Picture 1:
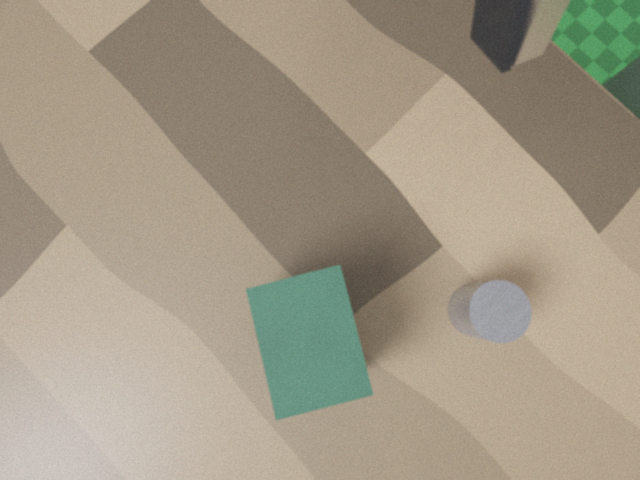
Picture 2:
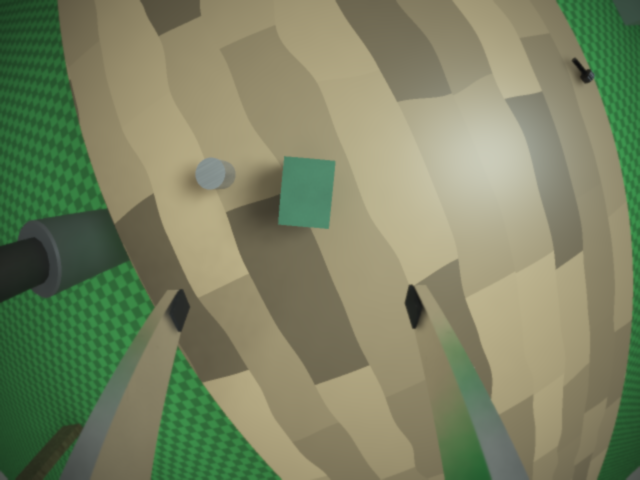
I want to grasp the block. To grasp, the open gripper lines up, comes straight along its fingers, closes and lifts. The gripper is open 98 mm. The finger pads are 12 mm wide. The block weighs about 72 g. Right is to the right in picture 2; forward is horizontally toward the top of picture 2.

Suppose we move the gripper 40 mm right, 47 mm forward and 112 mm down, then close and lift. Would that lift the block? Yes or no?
No

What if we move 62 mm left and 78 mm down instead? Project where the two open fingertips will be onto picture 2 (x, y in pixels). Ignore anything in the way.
(152, 257) and (281, 255)

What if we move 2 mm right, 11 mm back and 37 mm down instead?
(216, 292) and (388, 289)
